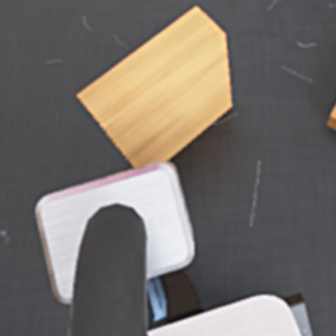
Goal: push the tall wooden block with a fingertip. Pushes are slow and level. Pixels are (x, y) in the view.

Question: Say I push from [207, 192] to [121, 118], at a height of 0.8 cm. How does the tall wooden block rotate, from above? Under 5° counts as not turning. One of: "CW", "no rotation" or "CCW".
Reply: CW
